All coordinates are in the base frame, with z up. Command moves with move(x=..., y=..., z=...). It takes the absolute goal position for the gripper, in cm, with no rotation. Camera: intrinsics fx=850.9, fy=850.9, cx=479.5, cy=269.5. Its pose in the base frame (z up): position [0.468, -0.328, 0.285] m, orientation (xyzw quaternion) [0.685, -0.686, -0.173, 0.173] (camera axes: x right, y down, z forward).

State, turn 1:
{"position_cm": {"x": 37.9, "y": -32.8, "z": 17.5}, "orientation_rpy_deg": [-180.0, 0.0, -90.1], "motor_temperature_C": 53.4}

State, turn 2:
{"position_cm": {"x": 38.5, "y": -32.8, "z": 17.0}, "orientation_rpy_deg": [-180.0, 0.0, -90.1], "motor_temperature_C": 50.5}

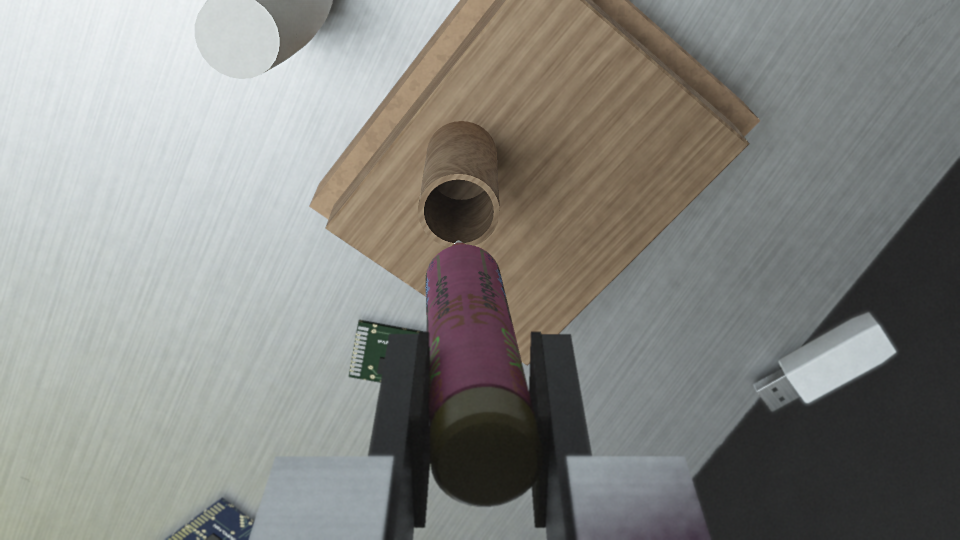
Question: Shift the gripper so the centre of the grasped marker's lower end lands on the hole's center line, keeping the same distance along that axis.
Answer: move(x=38.8, y=-32.8, z=17.0)
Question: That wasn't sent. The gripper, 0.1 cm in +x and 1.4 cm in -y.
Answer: move(x=38.6, y=-34.2, z=17.0)
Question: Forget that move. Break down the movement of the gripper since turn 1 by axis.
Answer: {"x": 0.6, "y": 0.0, "z": -0.5}
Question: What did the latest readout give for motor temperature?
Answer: 50.5 C
